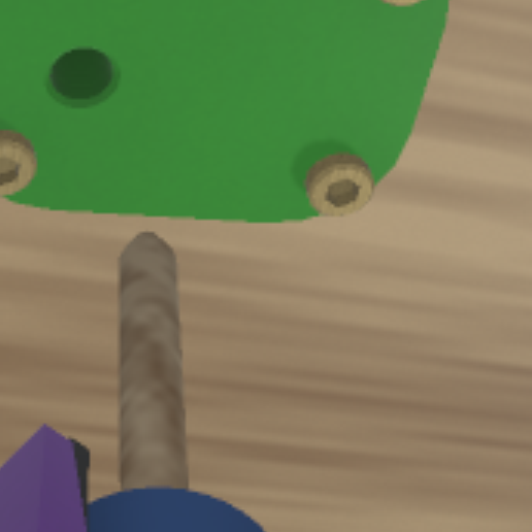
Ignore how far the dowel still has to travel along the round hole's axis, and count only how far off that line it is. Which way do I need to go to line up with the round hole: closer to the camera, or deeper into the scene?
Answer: Closer to the camera.
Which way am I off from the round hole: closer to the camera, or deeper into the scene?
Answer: Deeper into the scene.
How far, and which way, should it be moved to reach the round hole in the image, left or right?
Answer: 2.6 mm left
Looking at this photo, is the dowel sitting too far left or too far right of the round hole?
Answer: It's sitting too far right.
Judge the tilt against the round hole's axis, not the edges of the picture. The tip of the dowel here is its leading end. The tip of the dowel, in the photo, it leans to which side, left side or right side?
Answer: right
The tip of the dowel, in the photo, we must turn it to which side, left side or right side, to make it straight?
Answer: left
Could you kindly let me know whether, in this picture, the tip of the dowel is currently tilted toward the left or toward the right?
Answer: The tip is tilted toward the right.
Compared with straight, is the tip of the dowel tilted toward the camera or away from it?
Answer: The tip is tilted 7.8° away from the camera.
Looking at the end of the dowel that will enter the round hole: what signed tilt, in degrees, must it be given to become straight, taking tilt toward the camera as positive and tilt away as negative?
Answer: 7.8°
